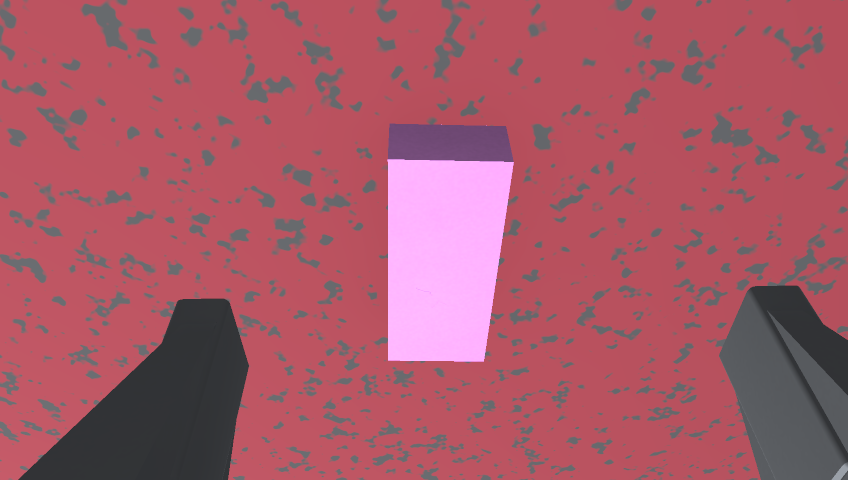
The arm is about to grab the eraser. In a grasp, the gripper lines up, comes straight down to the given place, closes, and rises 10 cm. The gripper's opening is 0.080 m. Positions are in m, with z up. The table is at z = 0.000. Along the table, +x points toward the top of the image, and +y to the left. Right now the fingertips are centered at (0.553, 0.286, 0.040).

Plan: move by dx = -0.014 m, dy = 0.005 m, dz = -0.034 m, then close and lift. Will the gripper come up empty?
No
